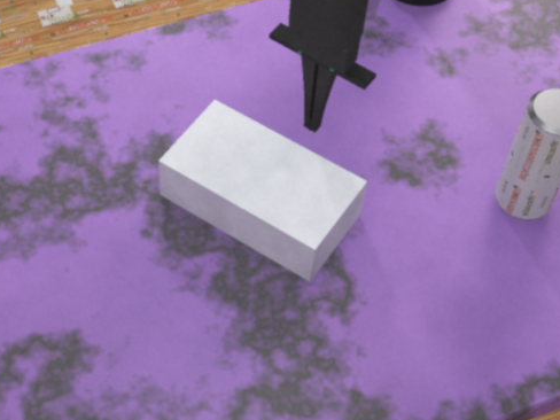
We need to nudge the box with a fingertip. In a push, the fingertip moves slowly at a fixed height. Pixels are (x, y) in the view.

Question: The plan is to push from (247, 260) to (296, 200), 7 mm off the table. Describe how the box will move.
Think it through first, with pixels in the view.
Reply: In the view, it goes mostly up.
The center of mass is at (261, 188). Projected to the push's height, it's at (259, 200).
The push's line passes right of the center of mass.
Pushing up, right of the center of mass, turns it counterclockwise.
Answer: It slides, and turns counterclockwise by about 35° (seen from above).
